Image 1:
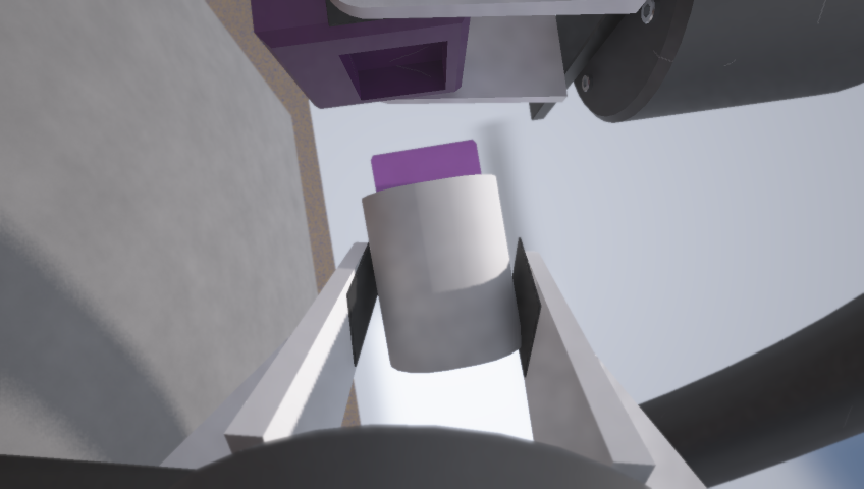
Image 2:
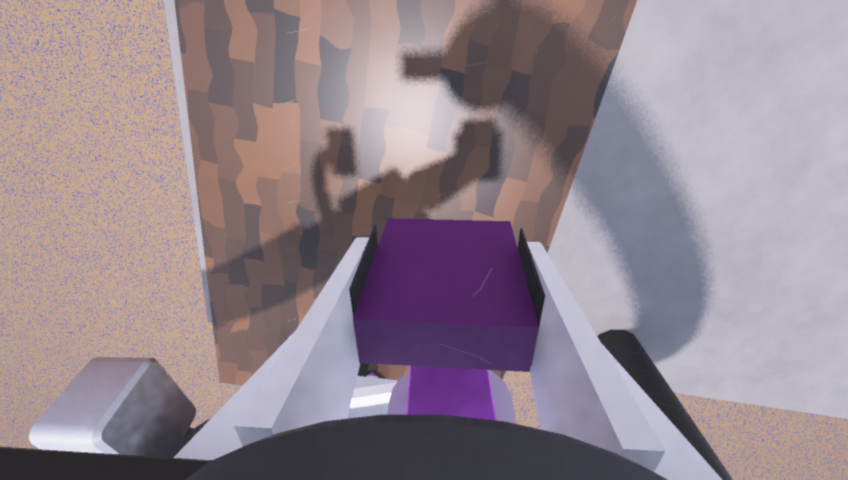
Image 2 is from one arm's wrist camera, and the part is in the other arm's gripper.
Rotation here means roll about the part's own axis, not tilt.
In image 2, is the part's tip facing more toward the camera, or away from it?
Toward

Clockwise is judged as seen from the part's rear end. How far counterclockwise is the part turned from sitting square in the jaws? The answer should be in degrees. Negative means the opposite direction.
-4.6

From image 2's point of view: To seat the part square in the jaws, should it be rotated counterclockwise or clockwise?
Clockwise
